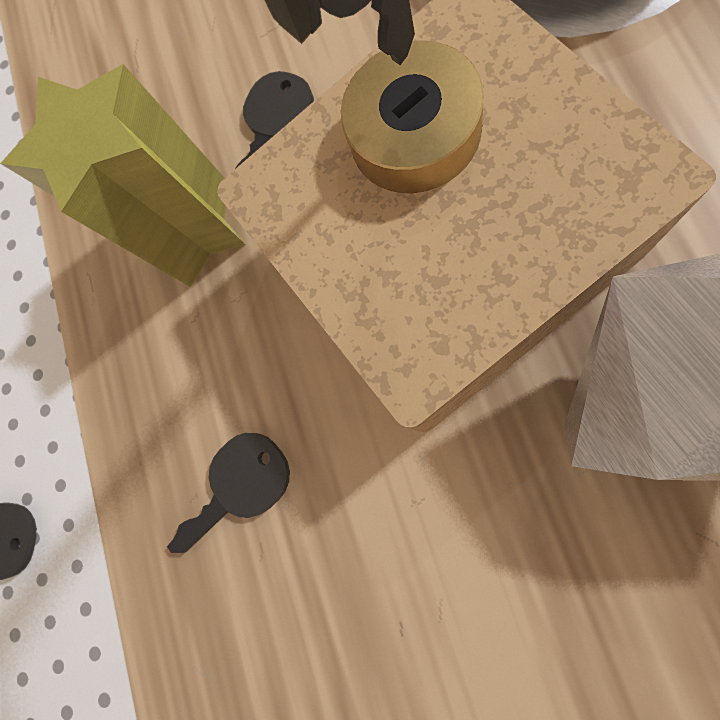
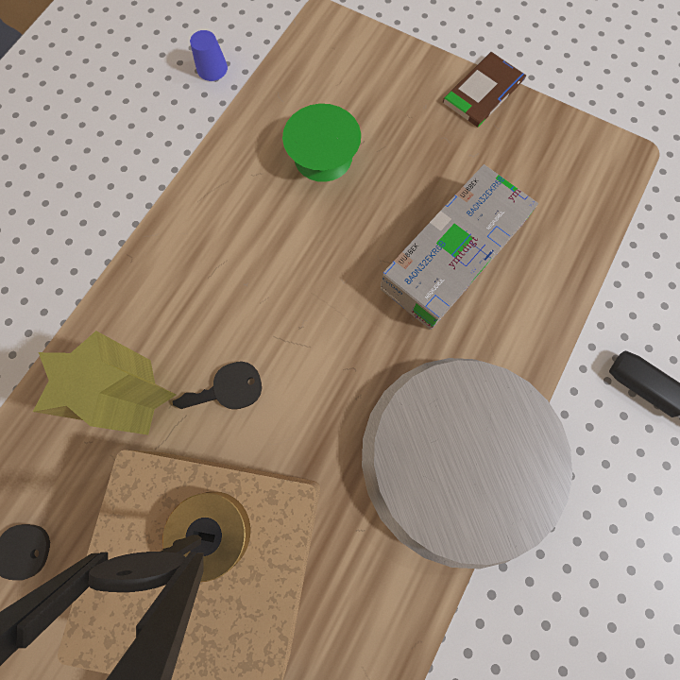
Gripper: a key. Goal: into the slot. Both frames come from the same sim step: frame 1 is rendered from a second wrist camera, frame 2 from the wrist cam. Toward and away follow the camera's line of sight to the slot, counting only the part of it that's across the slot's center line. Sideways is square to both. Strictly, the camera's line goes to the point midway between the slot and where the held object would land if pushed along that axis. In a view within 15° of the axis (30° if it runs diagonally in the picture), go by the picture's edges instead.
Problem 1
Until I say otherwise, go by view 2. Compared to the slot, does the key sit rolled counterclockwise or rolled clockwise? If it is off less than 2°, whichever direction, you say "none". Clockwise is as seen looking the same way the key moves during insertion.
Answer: counterclockwise
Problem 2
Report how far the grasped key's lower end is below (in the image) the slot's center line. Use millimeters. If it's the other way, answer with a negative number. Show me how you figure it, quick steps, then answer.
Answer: Tip at (194, 538), slot at (203, 536)
Gap along the axis ≈ 11.7 mm
Pushed straight in, it lands at (204, 533)
Its miss has a component of 2.6 px up in the image
Scale that way ≈ 2.75 px/mm
Offset = 2.6 / 2.75 = 0.9 mm
Answer: -0.9
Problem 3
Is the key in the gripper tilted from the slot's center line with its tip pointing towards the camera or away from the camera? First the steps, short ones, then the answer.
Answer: If it were straight, the key would be seen about 18° from end-on
It's seen about 29° from end-on
Its rear end leans 29 - 18 = 11° away from the camera, so its tip points towards the camera
Answer: towards
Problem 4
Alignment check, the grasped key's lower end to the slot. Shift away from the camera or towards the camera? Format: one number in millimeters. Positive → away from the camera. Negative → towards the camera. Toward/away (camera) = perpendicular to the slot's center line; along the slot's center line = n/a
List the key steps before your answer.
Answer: View 2: tip at (194, 538), slot at (203, 536)
View 1: tip at (399, 57), slot at (409, 102)
Let g be the gap along the axis, d the offset away from view 2's camera, and s the offset downward in view 2
s ≈ -0.9 mm
In view 2 it looks 2.8 mm out along the axis: 0.3 g + 0.95 d + 0.01 s = 2.8
In view 1 it looks 8.0 mm out along the axis: 0.61 g - 0.73 d - 0.3 s = 8.0
Solving: g = 11.8 mm, d = -0.8 mm
Answer: 0.8
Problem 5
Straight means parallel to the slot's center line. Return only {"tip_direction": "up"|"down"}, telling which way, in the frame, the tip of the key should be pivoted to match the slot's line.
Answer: {"tip_direction": "down"}
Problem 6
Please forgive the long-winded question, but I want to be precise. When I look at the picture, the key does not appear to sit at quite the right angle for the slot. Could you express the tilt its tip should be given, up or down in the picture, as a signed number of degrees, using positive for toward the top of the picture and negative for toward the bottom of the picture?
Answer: -2°
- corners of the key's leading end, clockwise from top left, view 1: (399, 49), (407, 55), (400, 65), (392, 59)
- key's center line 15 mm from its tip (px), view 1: (387, 4)
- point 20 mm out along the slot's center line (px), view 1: (398, 26)
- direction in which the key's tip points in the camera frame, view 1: [0.21, -0.02, 0.98]
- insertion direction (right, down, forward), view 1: [0.20, 0.17, 0.97]
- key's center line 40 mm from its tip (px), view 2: (125, 578)
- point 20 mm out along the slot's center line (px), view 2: (186, 545)
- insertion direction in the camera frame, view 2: [0.00, 0.26, 0.97]
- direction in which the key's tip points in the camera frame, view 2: [0.15, 0.15, 0.98]
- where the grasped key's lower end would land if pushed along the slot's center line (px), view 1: (406, 99)
